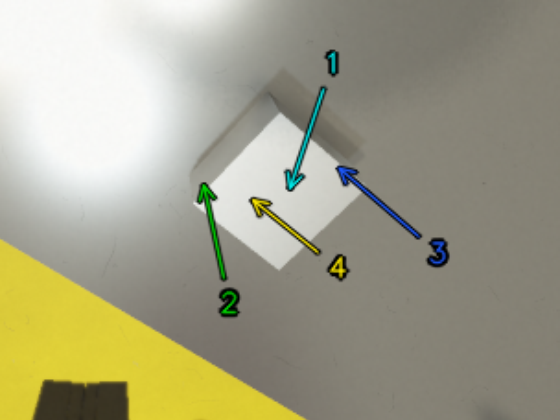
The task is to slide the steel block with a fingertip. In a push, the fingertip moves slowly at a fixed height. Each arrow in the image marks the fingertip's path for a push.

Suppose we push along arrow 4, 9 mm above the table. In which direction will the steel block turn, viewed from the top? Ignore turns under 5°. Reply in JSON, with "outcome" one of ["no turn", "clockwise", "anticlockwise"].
{"outcome": "clockwise"}
